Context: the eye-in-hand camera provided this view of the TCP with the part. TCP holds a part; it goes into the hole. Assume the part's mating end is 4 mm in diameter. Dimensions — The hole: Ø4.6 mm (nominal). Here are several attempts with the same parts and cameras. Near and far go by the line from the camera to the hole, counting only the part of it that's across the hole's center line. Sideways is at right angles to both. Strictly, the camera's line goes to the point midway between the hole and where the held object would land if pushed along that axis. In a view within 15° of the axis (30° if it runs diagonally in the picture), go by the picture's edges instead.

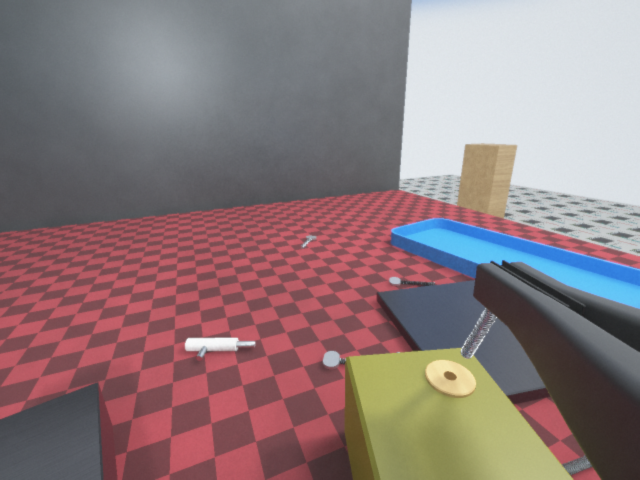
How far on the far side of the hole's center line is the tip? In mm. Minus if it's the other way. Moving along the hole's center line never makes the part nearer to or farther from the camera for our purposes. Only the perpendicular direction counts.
3
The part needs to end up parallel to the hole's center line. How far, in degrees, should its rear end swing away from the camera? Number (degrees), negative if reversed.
19
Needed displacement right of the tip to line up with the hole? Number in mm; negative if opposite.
-4
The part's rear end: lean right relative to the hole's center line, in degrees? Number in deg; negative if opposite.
11
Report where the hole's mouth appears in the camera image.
(450, 375)
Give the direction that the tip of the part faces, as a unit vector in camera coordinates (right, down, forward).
[0.00, 0.75, 0.66]
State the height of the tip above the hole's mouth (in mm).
9 mm

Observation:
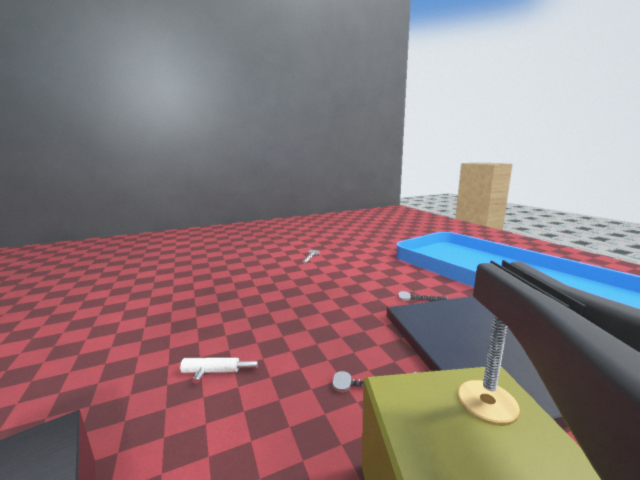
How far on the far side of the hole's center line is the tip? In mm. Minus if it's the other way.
0
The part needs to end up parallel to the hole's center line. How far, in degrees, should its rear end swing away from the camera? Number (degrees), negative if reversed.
0
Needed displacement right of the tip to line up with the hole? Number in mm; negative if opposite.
0
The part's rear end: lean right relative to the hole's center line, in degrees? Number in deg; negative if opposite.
0
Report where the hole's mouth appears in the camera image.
(487, 398)
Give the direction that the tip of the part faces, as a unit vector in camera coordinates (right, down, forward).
[0.02, 0.96, 0.28]
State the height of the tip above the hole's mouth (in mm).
4 mm

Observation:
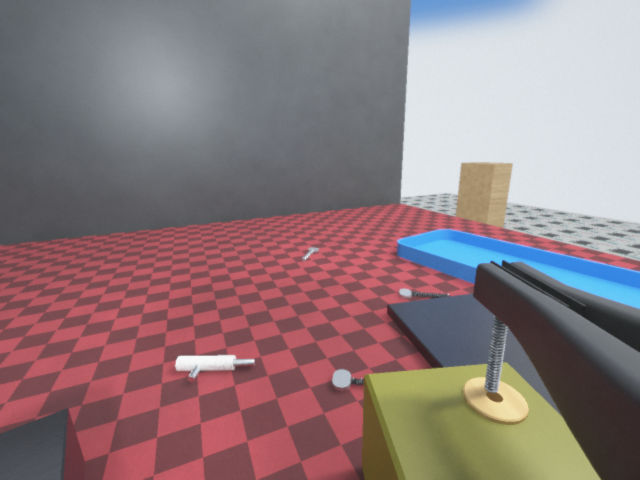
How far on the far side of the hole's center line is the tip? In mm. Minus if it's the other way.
3
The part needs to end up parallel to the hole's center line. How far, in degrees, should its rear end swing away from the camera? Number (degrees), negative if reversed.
-1
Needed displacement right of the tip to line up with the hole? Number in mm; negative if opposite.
1
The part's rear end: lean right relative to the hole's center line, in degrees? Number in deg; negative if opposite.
-1
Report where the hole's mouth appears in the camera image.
(494, 396)
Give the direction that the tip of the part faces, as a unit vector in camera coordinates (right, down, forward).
[0.02, 0.97, 0.26]
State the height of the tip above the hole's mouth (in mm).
0 mm

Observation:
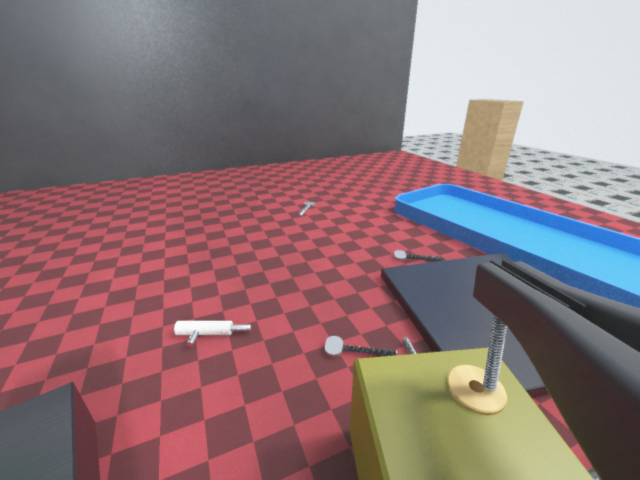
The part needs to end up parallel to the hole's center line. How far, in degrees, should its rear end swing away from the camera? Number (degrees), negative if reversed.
-8
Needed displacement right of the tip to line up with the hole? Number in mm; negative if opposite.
-3
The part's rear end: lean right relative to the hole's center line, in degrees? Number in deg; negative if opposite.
-7
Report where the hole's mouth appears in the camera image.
(476, 386)
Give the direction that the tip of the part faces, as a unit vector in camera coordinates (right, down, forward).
[0.02, 0.96, 0.28]
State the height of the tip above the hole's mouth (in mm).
1 mm
